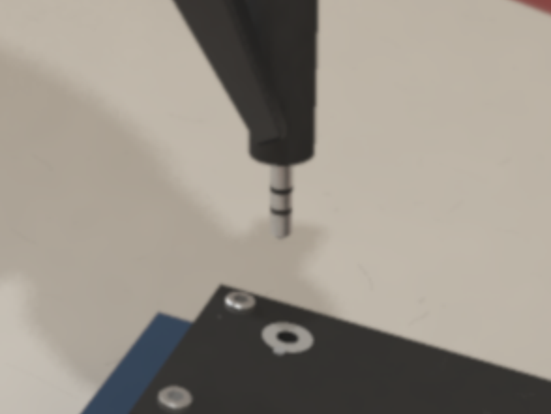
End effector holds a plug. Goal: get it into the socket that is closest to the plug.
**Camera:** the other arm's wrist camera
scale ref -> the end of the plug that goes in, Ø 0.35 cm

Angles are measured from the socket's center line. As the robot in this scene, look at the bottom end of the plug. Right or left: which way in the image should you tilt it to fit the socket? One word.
left
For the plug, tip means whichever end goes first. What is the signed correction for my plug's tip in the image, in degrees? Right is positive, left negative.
-8°
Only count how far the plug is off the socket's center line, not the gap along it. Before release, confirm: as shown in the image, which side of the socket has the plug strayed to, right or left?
Left
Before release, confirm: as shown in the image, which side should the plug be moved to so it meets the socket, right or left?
Right
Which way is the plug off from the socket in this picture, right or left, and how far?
Left, 3.9 mm
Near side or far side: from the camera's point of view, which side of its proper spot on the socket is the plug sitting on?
Near side
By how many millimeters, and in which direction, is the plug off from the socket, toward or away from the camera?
5.0 mm toward the camera
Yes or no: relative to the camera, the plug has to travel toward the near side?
No
